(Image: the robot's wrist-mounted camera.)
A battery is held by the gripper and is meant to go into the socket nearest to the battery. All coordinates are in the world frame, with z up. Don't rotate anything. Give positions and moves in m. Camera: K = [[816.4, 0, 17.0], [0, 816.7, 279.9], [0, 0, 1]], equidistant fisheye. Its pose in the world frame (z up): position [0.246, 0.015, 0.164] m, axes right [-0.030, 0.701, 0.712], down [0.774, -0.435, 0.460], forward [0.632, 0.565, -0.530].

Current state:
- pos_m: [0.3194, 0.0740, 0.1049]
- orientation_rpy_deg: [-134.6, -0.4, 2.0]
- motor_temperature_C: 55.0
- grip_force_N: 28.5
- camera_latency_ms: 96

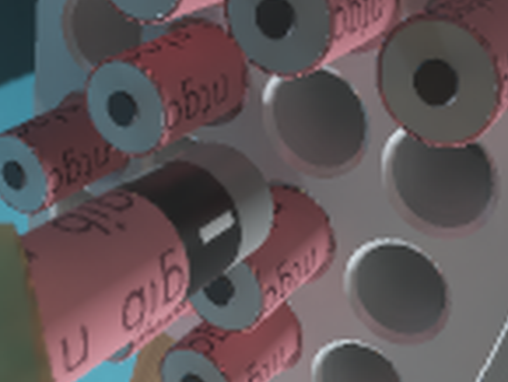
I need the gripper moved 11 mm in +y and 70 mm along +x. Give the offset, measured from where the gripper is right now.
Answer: [0.0700, 0.0110, 0.0000]

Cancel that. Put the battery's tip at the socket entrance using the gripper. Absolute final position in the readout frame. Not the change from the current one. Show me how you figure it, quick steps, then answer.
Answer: Now at [0.3194, 0.0740, 0.1049]
Move by [-0.0038, 0.0352, -0.0001]
x: 0.3194 - 0.0038 = 0.3156
y: 0.0740 + 0.0352 = 0.1092
z: 0.1049 - 0.0001 = 0.1048
Answer: [0.3156, 0.1092, 0.1048]
